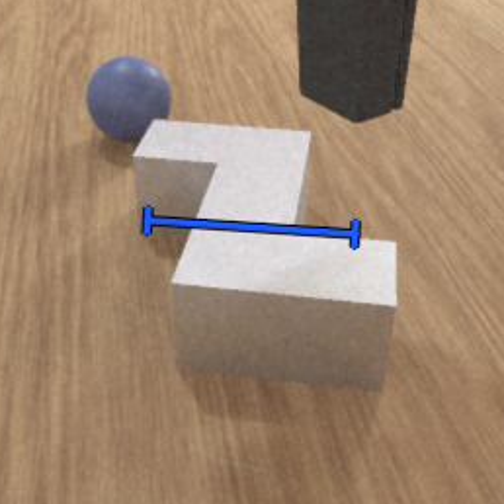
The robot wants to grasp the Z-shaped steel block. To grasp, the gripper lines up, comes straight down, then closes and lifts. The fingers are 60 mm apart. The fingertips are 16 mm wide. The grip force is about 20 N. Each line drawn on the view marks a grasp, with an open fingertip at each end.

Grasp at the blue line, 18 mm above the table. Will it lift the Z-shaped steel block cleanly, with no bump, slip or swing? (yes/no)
yes
